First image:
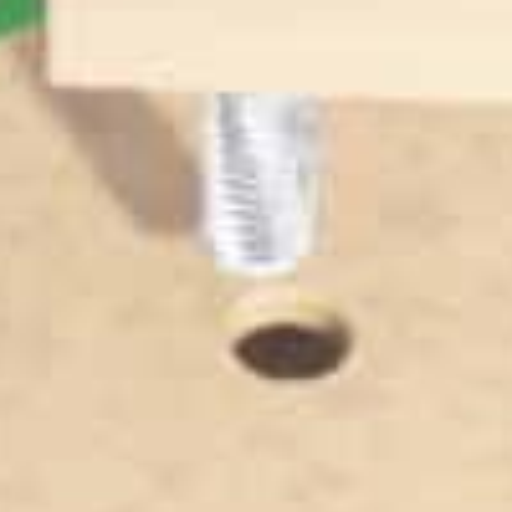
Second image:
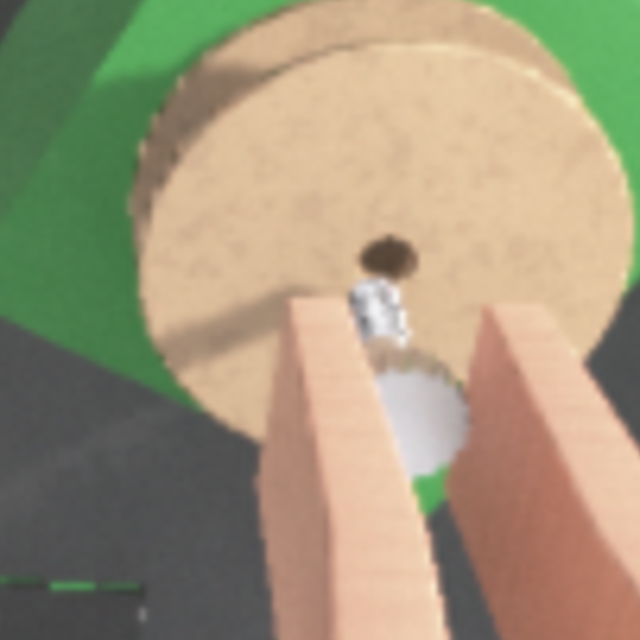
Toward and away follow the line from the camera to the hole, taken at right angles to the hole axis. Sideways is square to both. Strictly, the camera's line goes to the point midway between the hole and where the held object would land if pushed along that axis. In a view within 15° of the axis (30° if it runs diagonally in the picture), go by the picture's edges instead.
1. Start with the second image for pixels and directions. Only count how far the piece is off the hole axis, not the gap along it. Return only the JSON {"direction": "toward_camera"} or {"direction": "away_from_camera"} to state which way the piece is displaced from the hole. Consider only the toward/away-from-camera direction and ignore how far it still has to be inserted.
{"direction": "away_from_camera"}
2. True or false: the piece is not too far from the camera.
False
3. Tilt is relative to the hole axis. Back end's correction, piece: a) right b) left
a
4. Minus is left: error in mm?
-2.3 mm
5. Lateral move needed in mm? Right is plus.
2.3 mm
